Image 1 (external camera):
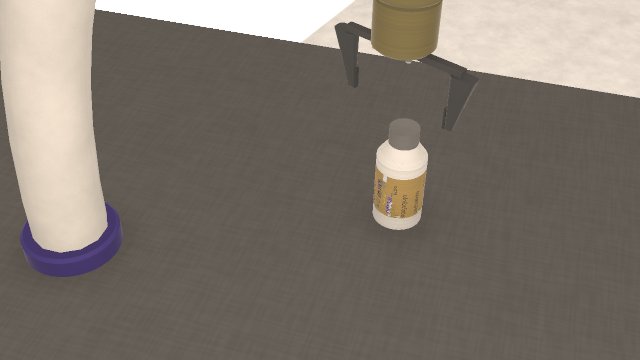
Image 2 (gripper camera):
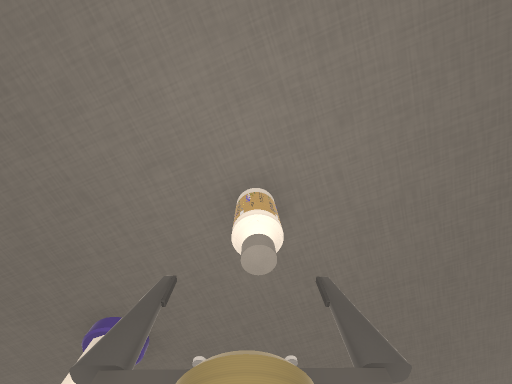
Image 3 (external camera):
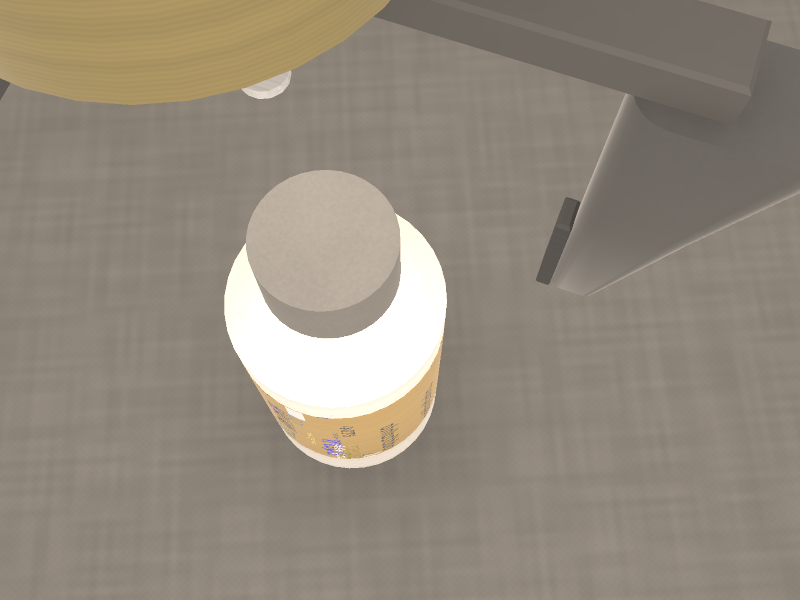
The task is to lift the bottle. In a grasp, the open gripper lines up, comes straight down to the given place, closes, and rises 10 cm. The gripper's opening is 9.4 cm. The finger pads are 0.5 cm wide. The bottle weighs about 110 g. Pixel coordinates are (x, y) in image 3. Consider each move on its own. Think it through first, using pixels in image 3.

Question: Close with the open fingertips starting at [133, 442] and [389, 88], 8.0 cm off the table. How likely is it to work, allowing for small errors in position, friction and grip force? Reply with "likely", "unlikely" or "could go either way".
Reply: Way in: clear.
The fingers overlap it by 2.5 cm from their tips.
They meet a corner or a slope.
That's too steep for friction to hold.
Answer: unlikely

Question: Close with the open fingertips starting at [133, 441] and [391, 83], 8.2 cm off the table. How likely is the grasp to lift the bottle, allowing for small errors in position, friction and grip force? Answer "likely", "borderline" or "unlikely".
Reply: Way in: clear.
The fingers overlap it by 2.2 cm from their tips.
They meet a corner or a slope.
That's too steep for friction to hold.
Answer: unlikely

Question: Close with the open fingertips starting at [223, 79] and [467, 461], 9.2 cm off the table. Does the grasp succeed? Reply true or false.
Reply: Way in: clear.
The fingers overlap it by 1.2 cm from their tips.
Width at the pads: 2.7 cm
Once gripped, the pads press on it head-on.
Weight: about 110 g
Center of mass: [343, 338], 0.2 cm horizontally from the middle of where it's gripped
The pads can hold that.
Answer: true

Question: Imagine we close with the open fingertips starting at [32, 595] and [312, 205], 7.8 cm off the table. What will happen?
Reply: Way in: a finger hits the bottle at [320, 205].
Answer: A finger hits the bottle on the way in.

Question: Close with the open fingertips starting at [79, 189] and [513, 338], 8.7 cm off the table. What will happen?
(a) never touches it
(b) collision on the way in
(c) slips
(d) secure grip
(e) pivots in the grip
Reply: Way in: clear.
The fingers overlap it by 1.7 cm from their tips.
Width at the pads: 2.9 cm
Once gripped, the pads press on it head-on.
Weight: about 110 g
Center of mass: [343, 338], 0.0 cm horizontally from the middle of where it's gripped
The pads can hold that.
Answer: d

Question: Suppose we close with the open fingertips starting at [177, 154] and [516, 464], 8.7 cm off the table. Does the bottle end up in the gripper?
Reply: Way in: clear.
The fingers overlap it by 1.7 cm from their tips.
Width at the pads: 2.8 cm
Once gripped, the pads press on it about 5° from head-on.
Weight: about 110 g
Center of mass: [343, 338], 0.3 cm horizontally from the middle of where it's gripped
The pads can hold that.
Answer: Yes

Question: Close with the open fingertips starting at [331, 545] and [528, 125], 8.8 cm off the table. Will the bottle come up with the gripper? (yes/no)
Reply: Way in: clear.
Between the pads: nothing. They close 0.7 cm to the side of it.
Answer: no

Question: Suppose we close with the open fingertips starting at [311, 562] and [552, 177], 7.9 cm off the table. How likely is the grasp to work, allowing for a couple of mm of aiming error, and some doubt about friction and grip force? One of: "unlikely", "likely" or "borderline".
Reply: Way in: clear.
Between the pads: nothing. They close 0.5 cm to the side of it.
Answer: unlikely
